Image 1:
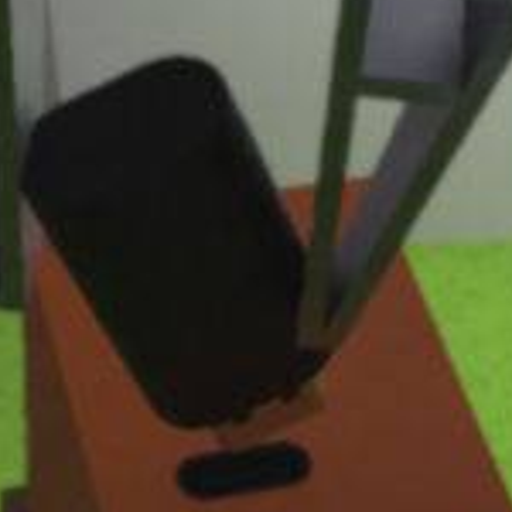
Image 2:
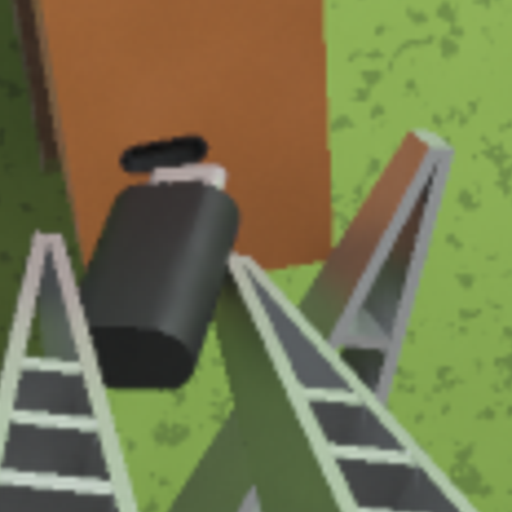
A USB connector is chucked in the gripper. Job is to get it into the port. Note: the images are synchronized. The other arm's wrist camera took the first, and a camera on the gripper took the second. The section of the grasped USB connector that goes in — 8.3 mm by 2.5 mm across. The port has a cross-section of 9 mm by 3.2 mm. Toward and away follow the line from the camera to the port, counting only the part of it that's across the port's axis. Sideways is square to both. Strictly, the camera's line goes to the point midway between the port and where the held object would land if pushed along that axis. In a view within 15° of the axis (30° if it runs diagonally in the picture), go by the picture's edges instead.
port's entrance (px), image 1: [243, 470]
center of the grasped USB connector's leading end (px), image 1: [274, 420]
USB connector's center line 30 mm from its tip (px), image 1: [126, 141]
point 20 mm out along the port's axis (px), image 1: [264, 277]
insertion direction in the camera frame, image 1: [-0.10, 0.64, 0.76]
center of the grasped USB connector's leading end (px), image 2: [189, 174]
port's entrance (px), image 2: [163, 154]
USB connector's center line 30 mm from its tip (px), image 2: [126, 351]
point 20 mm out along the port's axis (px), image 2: [198, 259]
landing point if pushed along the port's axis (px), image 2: [180, 150]
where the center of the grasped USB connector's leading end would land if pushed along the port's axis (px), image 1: [268, 464]
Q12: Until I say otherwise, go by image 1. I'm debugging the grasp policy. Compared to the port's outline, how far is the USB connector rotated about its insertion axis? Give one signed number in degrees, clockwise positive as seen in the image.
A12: -4°
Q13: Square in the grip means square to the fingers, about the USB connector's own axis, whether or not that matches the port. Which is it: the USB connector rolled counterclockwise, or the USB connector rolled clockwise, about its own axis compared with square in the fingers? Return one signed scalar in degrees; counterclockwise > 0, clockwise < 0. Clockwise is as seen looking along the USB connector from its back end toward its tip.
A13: 26
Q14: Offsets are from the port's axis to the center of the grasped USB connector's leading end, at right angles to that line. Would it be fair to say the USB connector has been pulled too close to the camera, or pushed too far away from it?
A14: pushed
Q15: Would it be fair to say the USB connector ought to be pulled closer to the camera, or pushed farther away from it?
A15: pulled
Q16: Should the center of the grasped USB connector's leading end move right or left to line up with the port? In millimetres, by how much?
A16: left, 2 mm
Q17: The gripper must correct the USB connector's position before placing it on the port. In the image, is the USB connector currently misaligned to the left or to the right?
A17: To the right
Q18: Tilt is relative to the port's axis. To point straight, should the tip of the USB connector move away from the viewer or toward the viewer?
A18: toward
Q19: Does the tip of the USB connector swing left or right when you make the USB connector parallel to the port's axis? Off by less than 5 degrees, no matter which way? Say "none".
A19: left
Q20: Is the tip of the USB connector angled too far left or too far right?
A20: Too far right
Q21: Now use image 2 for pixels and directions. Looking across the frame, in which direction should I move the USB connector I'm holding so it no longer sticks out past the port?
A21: To the left.
